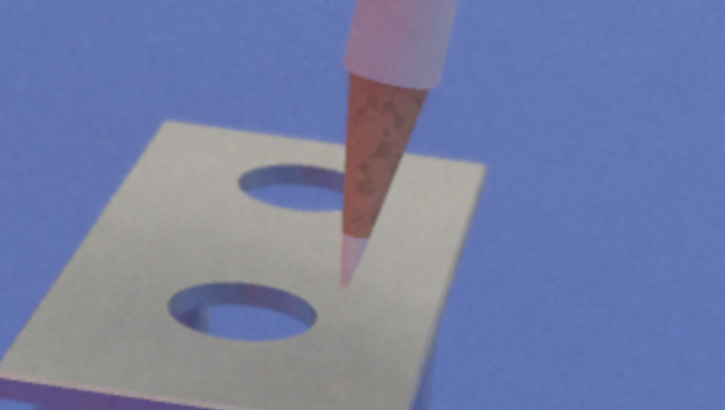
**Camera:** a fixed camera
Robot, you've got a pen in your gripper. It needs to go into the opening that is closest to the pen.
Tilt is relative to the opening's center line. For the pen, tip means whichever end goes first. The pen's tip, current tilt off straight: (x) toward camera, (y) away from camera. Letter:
x

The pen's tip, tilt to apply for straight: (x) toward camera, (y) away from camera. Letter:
y

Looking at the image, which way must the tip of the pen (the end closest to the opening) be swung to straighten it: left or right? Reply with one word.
right

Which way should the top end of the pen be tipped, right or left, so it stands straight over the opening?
It should be tipped left.

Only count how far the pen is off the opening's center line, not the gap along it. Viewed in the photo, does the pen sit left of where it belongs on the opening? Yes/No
No

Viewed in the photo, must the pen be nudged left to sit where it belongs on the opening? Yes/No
Yes

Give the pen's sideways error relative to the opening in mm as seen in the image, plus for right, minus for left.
+9.5 mm
